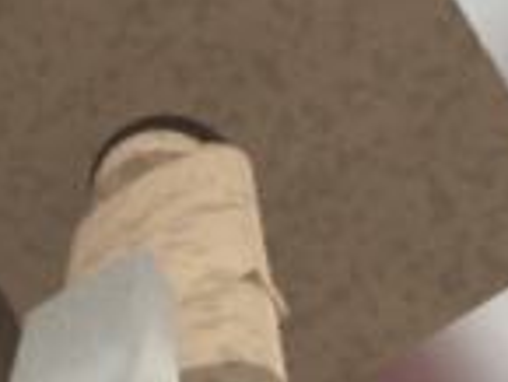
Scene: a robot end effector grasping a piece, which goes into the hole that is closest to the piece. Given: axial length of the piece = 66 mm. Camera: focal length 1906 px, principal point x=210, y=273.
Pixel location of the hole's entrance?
x=166, y=190
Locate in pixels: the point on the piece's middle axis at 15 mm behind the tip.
x=160, y=232
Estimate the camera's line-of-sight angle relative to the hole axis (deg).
14
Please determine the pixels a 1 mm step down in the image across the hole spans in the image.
10.5
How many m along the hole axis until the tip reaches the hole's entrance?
Hard to tell from nearly end-on: roughly 0.0000 to 0.0120 m. A side view would help.
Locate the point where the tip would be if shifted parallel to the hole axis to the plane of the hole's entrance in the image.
x=161, y=188
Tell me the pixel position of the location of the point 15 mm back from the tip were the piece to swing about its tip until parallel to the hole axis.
x=159, y=232
